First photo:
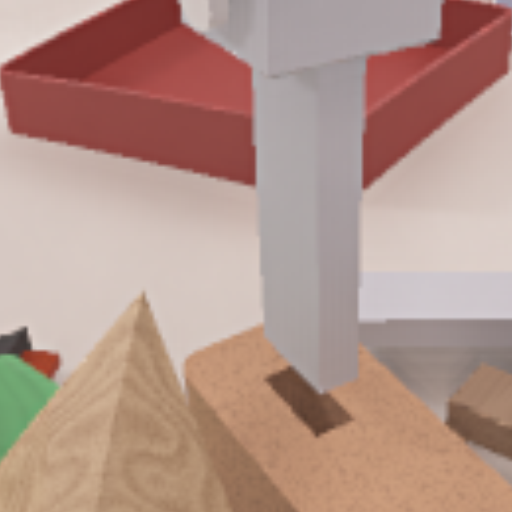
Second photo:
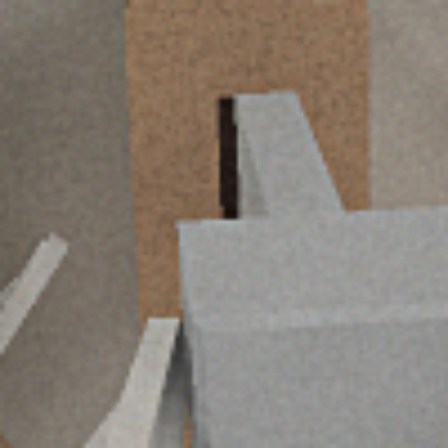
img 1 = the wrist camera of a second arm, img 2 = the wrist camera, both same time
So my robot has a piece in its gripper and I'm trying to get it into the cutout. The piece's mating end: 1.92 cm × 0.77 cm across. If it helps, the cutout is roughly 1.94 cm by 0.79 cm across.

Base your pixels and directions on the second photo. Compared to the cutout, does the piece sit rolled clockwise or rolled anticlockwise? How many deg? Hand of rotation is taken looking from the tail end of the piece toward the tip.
1° anticlockwise
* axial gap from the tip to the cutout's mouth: 7.1 mm
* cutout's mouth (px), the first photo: [307, 398]

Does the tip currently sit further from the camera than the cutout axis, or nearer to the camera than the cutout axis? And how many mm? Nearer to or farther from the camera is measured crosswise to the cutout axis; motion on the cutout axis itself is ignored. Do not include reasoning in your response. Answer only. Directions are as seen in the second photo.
1.6 mm nearer
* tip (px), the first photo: [310, 357]

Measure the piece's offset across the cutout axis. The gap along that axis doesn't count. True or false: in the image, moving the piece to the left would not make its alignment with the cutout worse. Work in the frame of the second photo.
True

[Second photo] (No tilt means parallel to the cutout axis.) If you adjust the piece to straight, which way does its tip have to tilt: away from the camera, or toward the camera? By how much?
Away from the camera, 2 degrees

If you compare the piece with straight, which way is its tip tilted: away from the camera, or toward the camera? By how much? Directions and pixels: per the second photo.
Toward the camera, 2 degrees
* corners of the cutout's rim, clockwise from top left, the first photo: [262, 378], [299, 362], [355, 419], [316, 437]
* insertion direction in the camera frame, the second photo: [-0.10, -0.39, 0.92]
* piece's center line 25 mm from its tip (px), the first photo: [307, 237]
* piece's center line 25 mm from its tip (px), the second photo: [286, 227]
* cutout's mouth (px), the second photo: [249, 167]
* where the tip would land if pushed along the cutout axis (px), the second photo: [264, 152]
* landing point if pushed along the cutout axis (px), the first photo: [312, 387]

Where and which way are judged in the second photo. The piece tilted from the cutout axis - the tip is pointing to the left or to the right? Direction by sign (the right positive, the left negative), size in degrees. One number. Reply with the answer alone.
-1

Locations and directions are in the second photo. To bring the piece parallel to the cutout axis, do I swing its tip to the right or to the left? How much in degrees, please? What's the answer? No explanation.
1° right
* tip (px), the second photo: [268, 166]
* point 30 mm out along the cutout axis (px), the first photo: [297, 258]

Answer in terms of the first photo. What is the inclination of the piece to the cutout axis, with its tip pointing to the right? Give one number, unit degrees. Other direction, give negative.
-2

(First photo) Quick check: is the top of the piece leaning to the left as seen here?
No.

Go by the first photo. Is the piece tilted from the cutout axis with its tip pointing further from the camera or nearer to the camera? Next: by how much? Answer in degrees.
0°
